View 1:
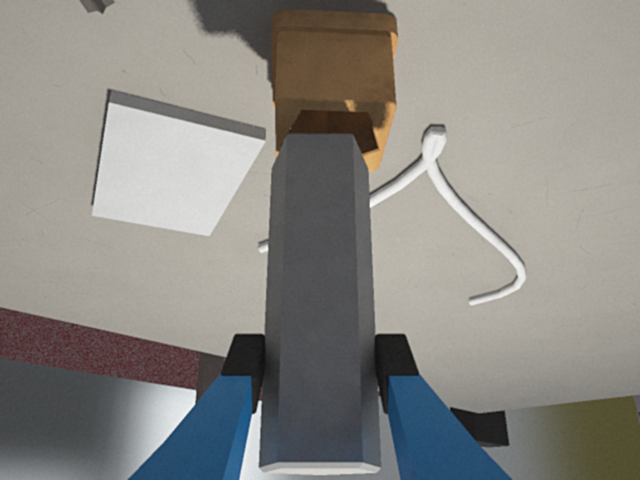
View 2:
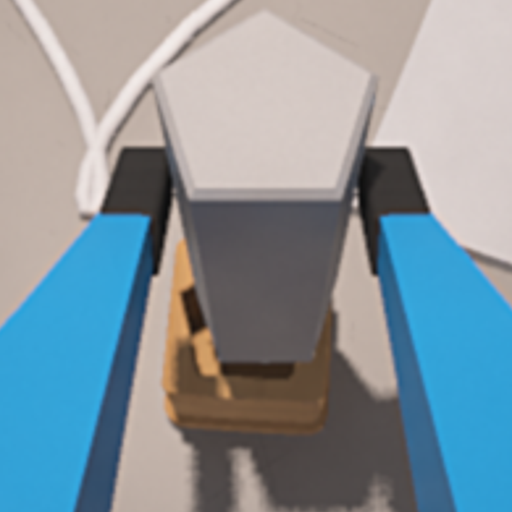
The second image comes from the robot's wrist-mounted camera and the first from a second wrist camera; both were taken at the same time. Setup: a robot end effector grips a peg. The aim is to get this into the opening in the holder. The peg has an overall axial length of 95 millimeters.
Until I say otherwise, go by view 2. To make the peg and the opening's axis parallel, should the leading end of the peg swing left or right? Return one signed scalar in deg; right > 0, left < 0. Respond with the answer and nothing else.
0

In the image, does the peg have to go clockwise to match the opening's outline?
Yes.

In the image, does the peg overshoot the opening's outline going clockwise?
No.

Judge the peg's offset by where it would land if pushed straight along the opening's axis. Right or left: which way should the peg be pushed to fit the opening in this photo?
It should be pushed to the left.

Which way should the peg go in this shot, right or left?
It should go left.

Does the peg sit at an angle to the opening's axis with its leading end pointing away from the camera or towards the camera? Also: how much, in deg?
0°

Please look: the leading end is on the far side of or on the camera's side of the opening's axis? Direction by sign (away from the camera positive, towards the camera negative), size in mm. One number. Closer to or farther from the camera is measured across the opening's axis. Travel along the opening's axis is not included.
1

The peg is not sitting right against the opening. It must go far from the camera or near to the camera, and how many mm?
Near to the camera, by 1 mm.
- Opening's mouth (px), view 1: [331, 138]
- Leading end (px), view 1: [319, 156]
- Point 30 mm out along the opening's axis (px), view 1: [332, 220]
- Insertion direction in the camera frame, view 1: [0.00, -0.90, 0.43]
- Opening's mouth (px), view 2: [248, 318]
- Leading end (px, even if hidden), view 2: [265, 305]
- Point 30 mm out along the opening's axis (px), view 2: [246, 277]
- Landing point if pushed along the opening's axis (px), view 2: [265, 312]
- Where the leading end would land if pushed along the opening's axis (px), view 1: [319, 141]
